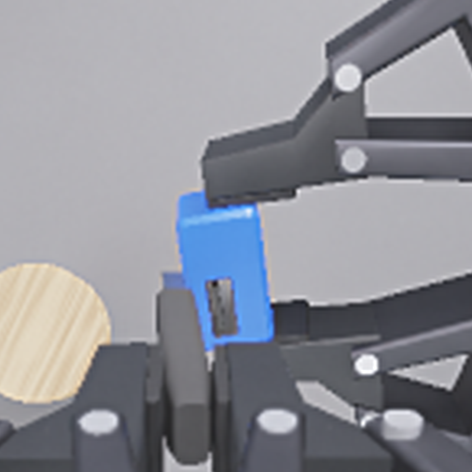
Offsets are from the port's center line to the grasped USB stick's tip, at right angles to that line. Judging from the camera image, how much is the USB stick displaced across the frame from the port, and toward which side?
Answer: 10 mm toward the left
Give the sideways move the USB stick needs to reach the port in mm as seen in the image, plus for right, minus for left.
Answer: +10 mm
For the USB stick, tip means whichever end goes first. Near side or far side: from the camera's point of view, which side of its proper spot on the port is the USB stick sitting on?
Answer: Near side
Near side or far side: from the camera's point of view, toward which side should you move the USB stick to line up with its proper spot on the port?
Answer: Far side
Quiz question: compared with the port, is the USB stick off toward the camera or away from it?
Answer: Toward it
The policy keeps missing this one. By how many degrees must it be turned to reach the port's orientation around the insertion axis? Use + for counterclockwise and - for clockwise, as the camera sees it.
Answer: 8°
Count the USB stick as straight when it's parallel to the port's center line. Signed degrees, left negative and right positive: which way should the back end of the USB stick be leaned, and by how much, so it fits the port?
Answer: -4°
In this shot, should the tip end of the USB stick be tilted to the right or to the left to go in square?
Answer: It should be tilted to the right.
